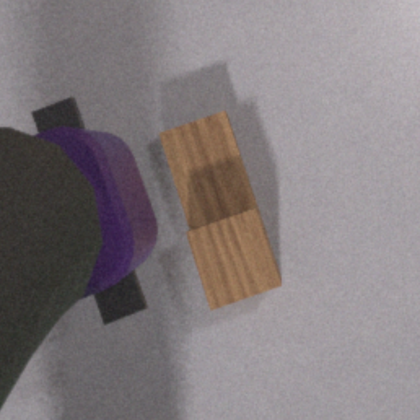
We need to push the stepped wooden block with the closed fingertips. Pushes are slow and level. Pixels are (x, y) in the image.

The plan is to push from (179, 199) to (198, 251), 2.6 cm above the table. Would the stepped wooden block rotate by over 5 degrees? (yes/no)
yes

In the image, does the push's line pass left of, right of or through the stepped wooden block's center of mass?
Left of it

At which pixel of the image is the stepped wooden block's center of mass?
(224, 220)

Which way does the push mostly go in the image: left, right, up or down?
down
